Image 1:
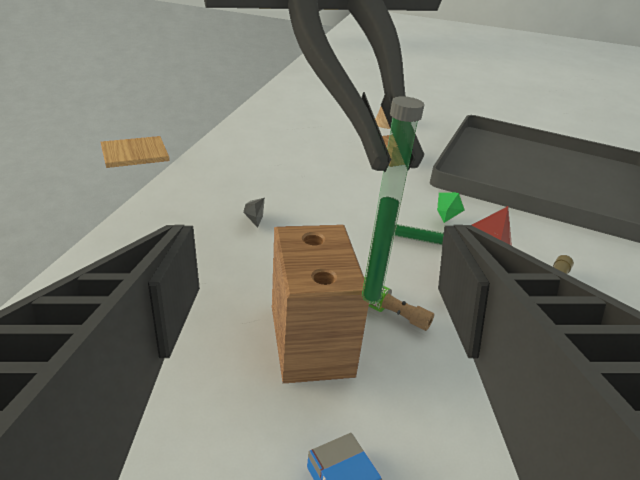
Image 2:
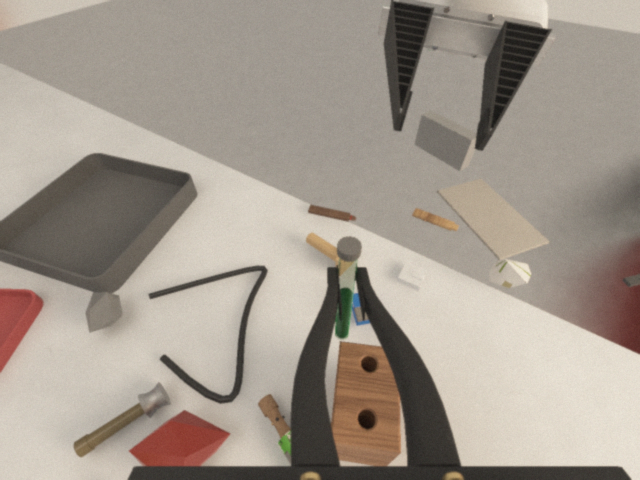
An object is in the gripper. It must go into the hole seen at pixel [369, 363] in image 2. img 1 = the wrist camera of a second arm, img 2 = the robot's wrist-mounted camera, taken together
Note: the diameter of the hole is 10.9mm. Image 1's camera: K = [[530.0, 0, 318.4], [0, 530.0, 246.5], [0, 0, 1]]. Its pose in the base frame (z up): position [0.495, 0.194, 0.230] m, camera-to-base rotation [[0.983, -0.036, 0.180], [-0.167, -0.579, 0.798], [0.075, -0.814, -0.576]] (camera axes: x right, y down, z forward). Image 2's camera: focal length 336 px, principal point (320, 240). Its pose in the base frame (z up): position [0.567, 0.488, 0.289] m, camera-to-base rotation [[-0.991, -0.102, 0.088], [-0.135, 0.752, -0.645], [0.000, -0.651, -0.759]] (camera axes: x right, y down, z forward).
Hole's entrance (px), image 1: (324, 276)
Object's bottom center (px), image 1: (371, 297)
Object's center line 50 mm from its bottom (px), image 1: (388, 210)
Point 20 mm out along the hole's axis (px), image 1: (327, 244)
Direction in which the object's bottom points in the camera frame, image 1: [-0.09, 0.81, 0.58]
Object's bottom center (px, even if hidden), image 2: (341, 334)
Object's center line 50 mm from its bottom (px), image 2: (344, 297)
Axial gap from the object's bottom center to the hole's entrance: 0 mm
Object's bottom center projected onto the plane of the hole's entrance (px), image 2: (341, 334)
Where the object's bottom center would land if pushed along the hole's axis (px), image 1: (371, 297)
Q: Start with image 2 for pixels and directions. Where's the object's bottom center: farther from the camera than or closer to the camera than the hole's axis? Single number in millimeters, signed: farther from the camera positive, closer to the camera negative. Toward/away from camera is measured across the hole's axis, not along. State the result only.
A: 16
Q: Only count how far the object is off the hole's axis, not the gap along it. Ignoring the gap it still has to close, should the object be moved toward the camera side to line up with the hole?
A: Yes
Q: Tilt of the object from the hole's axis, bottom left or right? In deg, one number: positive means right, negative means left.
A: 1
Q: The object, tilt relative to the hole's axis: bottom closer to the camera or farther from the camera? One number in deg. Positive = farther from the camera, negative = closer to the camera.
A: 0
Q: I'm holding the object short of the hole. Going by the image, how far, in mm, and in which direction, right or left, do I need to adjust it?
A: 22 mm, right
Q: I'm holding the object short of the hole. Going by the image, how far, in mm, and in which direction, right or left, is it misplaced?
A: 22 mm, left
